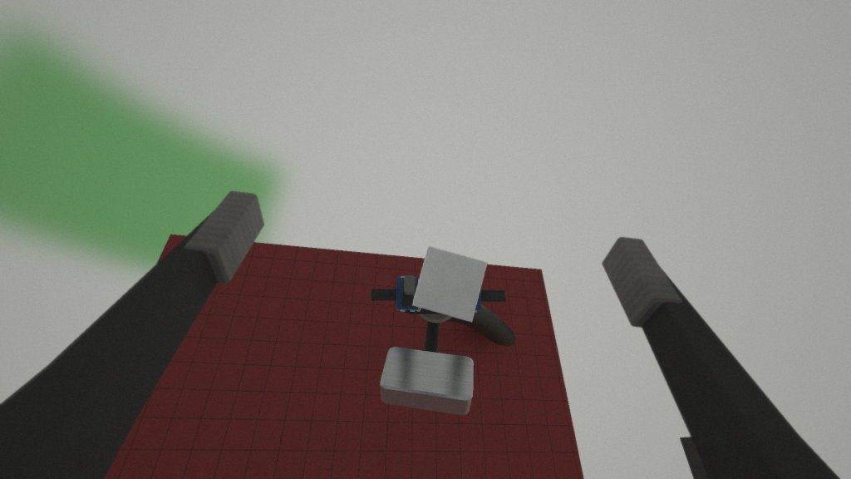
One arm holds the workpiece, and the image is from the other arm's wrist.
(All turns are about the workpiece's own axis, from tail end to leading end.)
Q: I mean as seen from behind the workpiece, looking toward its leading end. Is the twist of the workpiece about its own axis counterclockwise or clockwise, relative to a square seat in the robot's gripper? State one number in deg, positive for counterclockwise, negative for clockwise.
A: 15
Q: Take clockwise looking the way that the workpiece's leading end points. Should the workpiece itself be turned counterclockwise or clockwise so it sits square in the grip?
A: Clockwise
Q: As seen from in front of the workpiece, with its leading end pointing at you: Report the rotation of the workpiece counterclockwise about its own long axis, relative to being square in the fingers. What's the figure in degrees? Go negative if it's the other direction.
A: -15
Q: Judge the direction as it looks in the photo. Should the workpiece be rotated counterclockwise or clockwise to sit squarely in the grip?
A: Counterclockwise
